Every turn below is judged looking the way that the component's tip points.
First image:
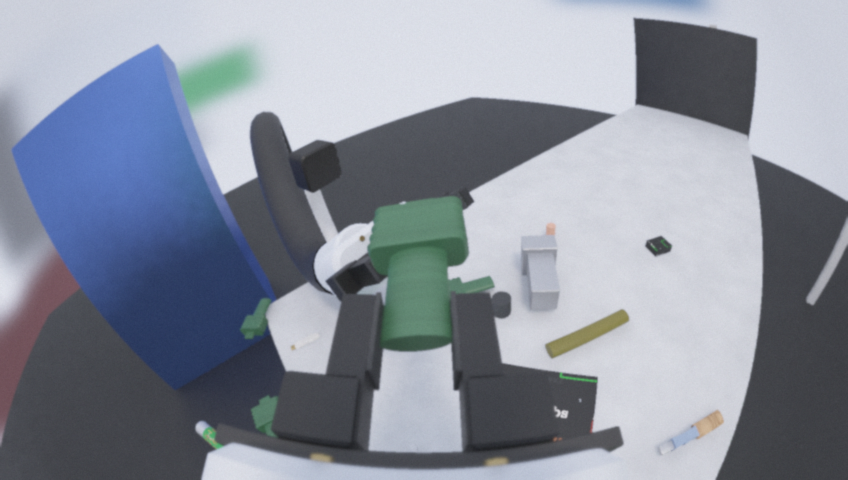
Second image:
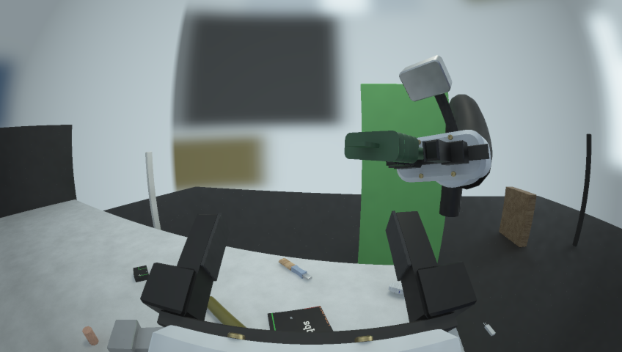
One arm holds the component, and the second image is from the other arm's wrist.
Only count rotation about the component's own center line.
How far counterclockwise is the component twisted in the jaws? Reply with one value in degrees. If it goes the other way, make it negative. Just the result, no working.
9
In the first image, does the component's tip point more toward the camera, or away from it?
away
